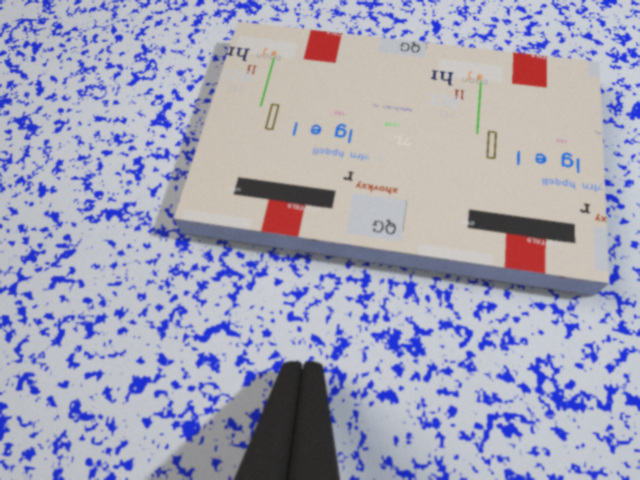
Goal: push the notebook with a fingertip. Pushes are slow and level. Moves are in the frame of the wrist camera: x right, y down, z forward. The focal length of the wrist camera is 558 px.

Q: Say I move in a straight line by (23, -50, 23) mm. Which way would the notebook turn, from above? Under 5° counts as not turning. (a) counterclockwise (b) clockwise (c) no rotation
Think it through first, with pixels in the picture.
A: The push goes from (302, 368) to (375, 196).
In the picture, it goes mostly up.
The center of mass is at (397, 145).
The push's line passes through the center of mass.
Pushing up, through the center of mass, slides it with almost no turn.
Answer: c

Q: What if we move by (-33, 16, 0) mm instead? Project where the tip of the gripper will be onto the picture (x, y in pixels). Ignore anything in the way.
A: (186, 426)

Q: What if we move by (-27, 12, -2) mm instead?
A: (204, 412)

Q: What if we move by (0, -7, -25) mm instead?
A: (299, 363)
